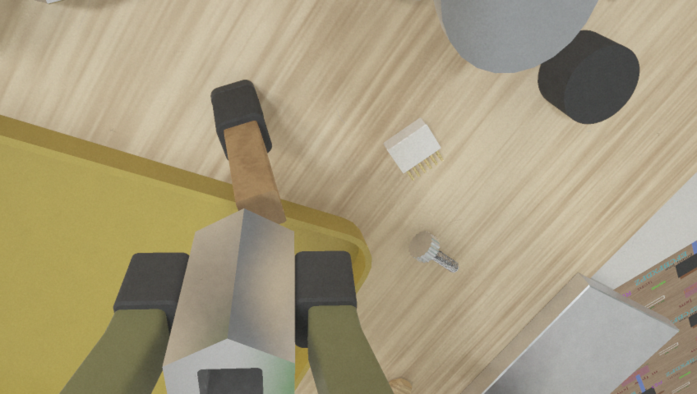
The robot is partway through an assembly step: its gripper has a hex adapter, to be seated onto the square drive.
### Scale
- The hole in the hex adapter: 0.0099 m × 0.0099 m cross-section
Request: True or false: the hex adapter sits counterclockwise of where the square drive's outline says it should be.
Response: False.
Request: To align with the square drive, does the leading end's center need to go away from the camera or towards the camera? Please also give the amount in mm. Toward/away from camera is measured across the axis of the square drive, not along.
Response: Towards, 1 mm
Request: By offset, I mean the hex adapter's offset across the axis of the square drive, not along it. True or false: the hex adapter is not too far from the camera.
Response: False
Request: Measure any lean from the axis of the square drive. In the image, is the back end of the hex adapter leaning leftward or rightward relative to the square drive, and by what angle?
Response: Leftward, 9.8°
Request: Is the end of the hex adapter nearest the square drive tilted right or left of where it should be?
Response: right
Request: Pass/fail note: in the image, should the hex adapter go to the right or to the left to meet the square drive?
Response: To the right
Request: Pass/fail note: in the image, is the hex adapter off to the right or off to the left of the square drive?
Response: Off to the left
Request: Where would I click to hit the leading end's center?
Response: [246, 252]
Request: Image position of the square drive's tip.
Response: [261, 212]
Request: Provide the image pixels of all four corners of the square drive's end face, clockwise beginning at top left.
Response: [234, 202], [275, 189], [287, 221], [247, 234]
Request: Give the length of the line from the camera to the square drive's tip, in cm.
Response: 12.9 cm
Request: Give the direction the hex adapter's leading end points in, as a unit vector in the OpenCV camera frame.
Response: [-0.08, -0.54, 0.84]
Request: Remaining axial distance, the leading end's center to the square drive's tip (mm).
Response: 13 mm
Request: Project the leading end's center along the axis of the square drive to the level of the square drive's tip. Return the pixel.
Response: [240, 218]
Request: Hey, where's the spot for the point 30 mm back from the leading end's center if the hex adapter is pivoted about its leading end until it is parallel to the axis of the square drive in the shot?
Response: [265, 364]
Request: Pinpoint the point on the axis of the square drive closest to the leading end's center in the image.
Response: [269, 245]
